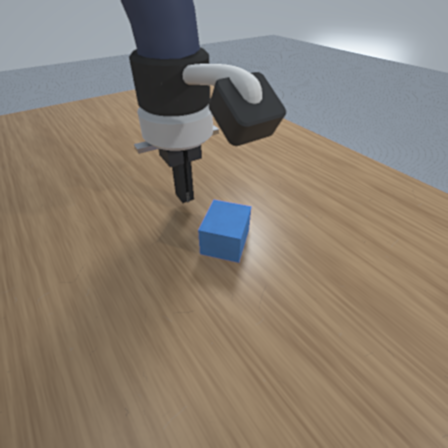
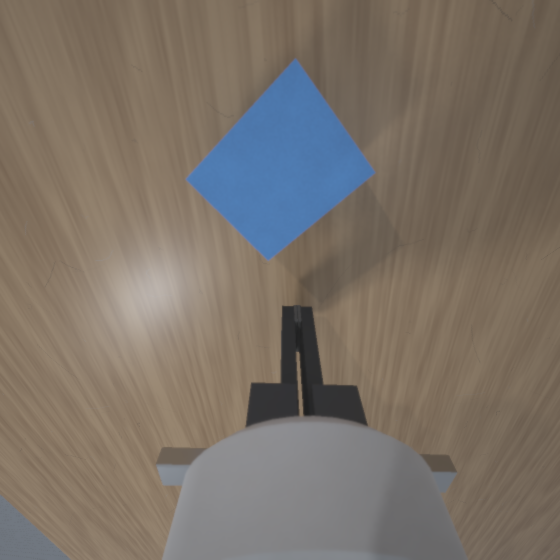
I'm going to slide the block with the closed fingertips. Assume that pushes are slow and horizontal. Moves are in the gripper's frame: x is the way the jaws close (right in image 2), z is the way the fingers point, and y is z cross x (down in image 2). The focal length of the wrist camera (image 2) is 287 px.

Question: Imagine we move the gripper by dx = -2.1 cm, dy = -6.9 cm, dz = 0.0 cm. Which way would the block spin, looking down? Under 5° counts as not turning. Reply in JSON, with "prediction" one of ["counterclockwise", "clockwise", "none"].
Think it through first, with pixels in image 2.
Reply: The push goes from (295, 320) to (255, 191).
In image 2, it goes mostly up.
The center of mass is at (280, 168).
The push's line passes left of the center of mass.
Pushing up, left of the center of mass, turns it clockwise.
Answer: {"prediction": "clockwise"}

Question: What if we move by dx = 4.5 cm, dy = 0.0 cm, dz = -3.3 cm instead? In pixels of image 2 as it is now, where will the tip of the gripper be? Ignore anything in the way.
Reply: (397, 368)
